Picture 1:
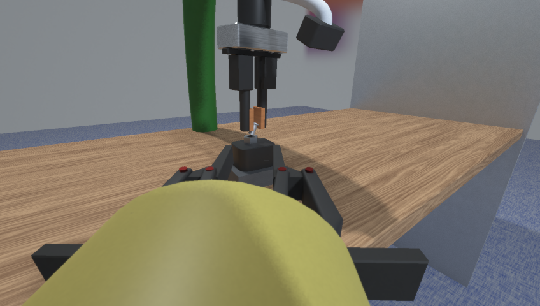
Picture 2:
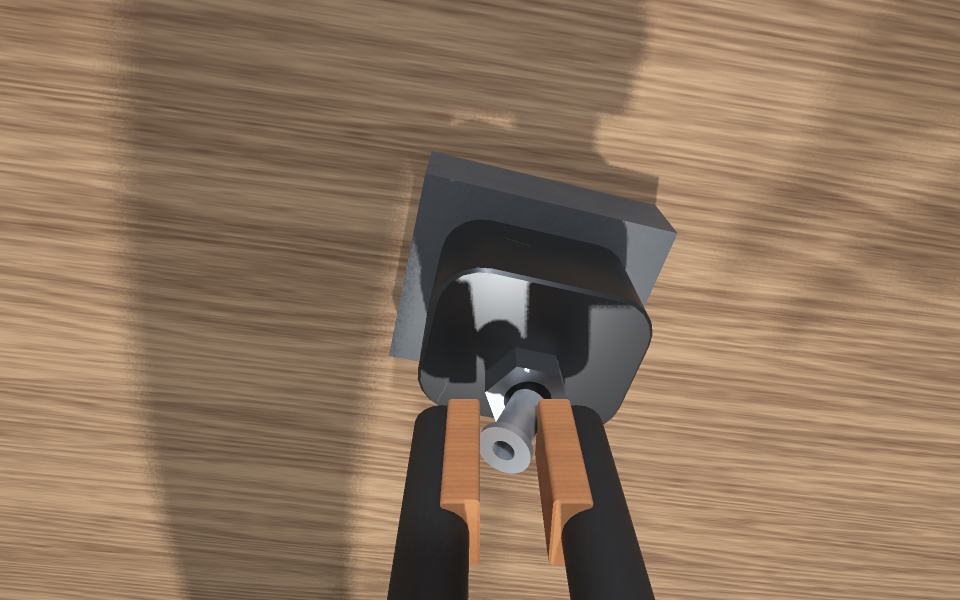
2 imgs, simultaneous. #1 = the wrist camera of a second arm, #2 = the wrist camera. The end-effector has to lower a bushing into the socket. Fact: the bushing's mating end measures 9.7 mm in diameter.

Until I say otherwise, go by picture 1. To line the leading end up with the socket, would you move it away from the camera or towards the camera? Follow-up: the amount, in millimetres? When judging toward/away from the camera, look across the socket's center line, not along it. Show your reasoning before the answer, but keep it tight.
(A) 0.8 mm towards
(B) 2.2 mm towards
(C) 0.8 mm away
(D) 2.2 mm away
Picture 1: leading end at (251,134), socket at (250,136)
Picture 2: leading end at (528,405), socket at (527,400)
Let g be the gap along the axis, d the offset away from picture 1's camera, and s the offset to the right in picture 1
s ≈ 0.6 mm
In picture 1 it looks 2.7 mm out along the axis: 0.97 g + 0.25 d = 2.7
In picture 2 it looks 0.2 mm across the axis (right is positive): -0.73 d - 0.68 s = 0.2
Solving: g = 3.0 mm, d = -0.8 mm
Answer: C
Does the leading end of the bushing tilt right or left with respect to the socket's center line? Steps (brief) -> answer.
Leading end at (251,134)
10 mm back along its center line: (253,128)
If it were straight, that would be at (251,127)
The difference has a component of 2.2 px right
At about 0.68 px/mm, that's 2.2 / 0.68 = 3.2 mm
Its tail end leans asin(3.2 / 10) = 19° that way, so its leading end points left
Answer: Left
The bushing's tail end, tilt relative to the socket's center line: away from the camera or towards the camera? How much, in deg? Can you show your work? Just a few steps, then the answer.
If it were straight, the bushing would be seen about 76° from end-on
It's seen about 90° from end-on
Its tail end leans 90 - 76 = 14° away from the camera, so its leading end points towards the camera
Answer: Away, 14°
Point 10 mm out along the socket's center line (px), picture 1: (250,129)
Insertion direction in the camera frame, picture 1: [0.00, 0.95, 0.32]
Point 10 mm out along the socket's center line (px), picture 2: (530,427)
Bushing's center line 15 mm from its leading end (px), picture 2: (508,442)
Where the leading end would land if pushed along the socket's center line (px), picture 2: (528,397)
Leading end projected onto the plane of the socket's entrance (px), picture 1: (251,136)
